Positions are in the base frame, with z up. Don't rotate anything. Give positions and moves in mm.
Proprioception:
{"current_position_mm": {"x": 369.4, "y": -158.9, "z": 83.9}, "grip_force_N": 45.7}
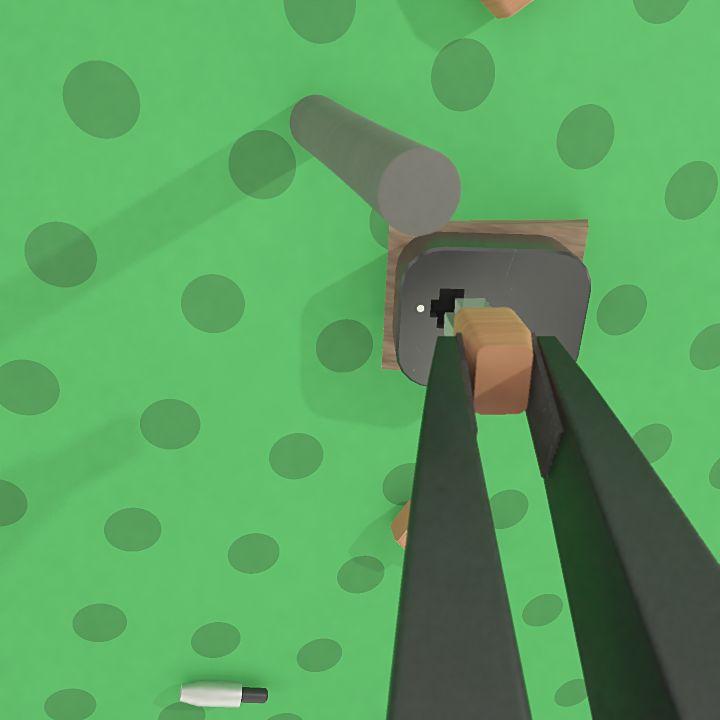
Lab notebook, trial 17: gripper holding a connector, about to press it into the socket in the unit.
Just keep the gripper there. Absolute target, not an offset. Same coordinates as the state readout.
{"x": 369.4, "y": -158.9, "z": 83.9}
